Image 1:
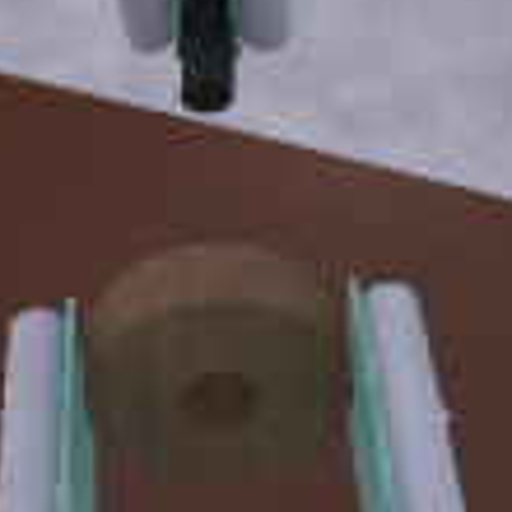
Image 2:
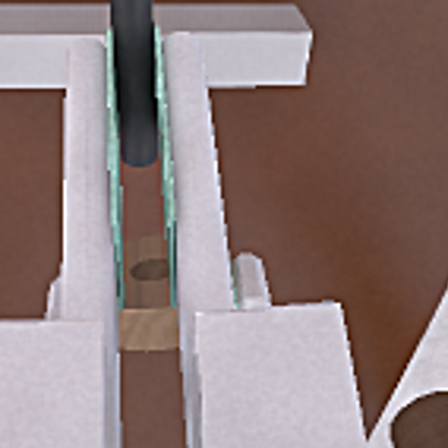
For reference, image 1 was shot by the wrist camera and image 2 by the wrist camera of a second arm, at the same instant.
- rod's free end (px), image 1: (207, 98)
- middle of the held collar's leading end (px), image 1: (215, 341)
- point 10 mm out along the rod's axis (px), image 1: (205, 165)
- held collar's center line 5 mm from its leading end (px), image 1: (217, 372)
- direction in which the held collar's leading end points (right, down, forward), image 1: [0.00, -0.60, 0.80]
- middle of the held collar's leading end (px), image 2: (153, 269)
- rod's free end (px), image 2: (139, 154)
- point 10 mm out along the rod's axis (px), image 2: (142, 193)
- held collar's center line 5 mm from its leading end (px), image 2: (156, 290)
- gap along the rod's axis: 33 mm
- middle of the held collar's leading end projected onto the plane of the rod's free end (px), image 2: (147, 149)
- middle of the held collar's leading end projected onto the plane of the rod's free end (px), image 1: (218, 102)

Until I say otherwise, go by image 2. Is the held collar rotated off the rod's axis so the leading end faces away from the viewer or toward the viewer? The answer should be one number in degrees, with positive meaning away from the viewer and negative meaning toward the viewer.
20

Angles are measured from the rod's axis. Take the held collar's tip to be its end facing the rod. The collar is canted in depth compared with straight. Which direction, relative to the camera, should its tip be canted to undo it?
Toward the camera

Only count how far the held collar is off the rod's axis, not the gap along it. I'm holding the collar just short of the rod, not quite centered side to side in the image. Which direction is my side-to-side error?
Rightward.

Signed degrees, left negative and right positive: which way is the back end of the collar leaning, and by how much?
+5°

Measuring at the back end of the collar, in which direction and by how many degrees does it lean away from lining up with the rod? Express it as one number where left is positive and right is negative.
-5°
